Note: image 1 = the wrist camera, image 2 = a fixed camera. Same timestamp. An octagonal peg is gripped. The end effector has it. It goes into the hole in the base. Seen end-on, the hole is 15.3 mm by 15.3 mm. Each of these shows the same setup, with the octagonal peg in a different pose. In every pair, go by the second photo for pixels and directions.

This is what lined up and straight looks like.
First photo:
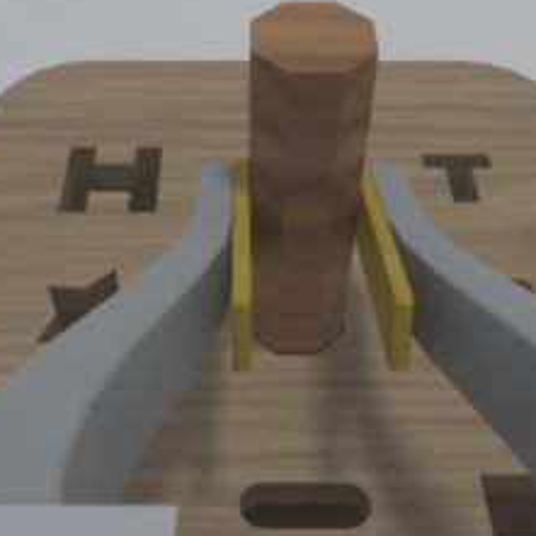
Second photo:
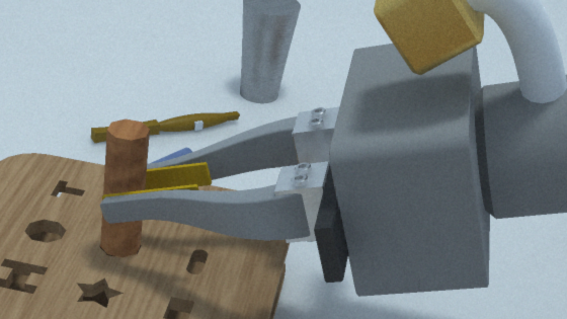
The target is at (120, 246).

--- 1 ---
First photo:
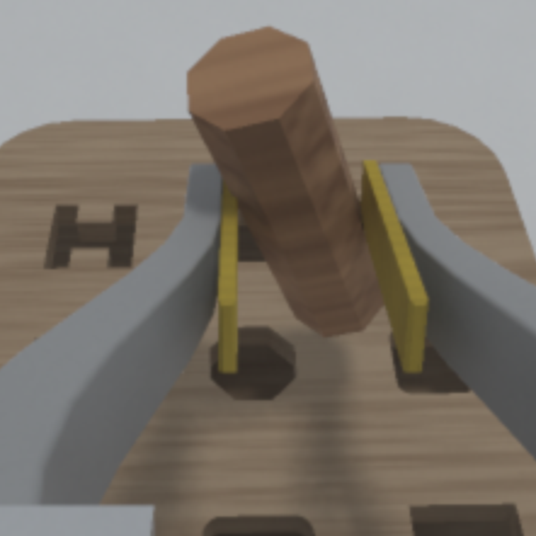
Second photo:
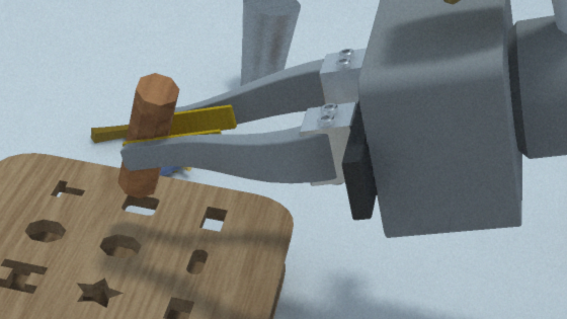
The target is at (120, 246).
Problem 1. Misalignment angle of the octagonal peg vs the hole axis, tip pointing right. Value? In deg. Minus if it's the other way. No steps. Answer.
-5

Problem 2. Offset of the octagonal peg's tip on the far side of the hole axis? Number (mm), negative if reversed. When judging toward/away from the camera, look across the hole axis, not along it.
12.5
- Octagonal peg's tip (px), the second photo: (137, 182)
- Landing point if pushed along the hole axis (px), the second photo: (134, 229)
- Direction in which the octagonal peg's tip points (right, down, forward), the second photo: [-0.12, 0.57, 0.81]

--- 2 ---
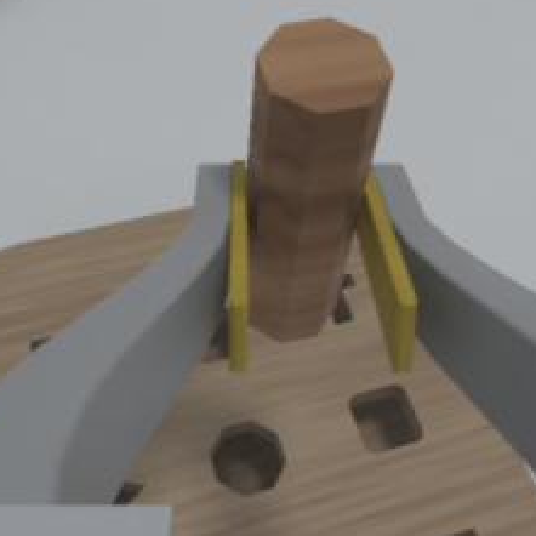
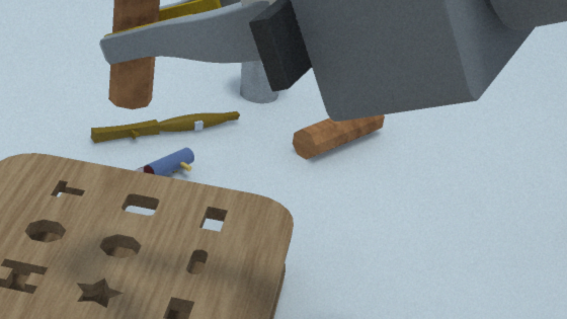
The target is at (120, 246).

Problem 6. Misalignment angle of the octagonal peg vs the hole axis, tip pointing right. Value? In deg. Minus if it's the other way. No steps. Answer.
0

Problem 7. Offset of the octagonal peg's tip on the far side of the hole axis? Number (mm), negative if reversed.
3.5
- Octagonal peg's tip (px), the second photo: (130, 99)
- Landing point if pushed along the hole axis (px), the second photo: (120, 240)
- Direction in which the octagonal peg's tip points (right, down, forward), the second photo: [-0.05, 0.80, 0.59]

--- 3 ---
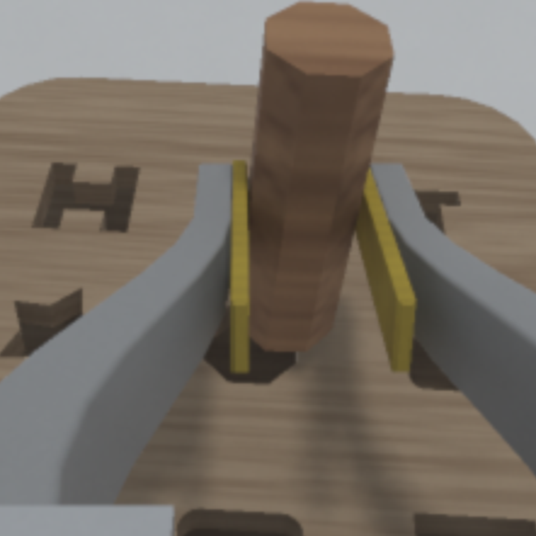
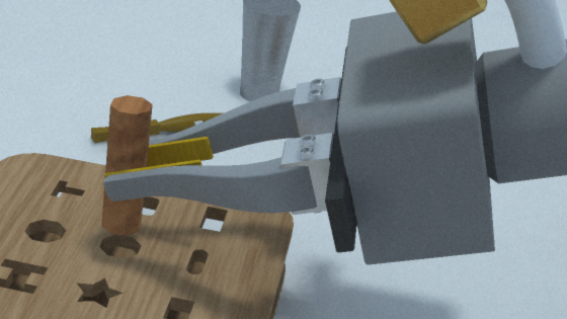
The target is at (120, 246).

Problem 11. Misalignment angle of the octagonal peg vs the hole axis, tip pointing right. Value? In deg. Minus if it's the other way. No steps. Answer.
-1

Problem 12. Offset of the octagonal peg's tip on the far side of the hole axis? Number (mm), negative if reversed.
5.2
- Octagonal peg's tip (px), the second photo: (121, 225)
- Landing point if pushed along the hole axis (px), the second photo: (120, 238)
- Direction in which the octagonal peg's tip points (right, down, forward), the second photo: [-0.07, 0.83, 0.56]
